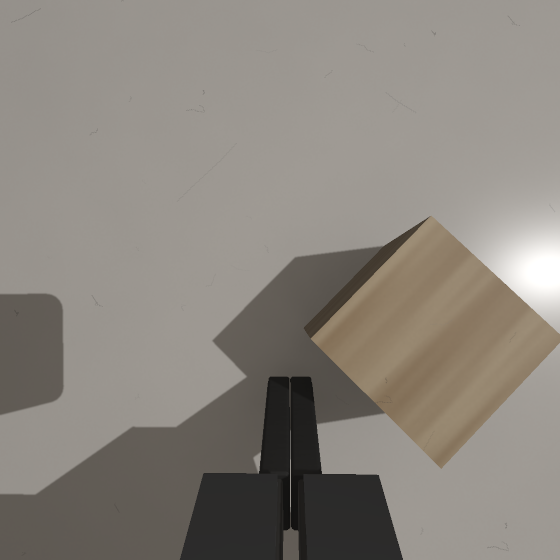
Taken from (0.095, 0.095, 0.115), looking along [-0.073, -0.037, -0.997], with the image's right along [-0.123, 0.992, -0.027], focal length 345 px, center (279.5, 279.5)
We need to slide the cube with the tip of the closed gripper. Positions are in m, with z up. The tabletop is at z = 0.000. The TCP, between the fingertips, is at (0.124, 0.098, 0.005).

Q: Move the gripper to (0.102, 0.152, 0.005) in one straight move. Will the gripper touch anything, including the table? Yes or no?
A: Yes

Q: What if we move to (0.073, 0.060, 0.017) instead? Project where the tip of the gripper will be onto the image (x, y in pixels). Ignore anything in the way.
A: (179, 215)

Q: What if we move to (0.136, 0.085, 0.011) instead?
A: (239, 440)
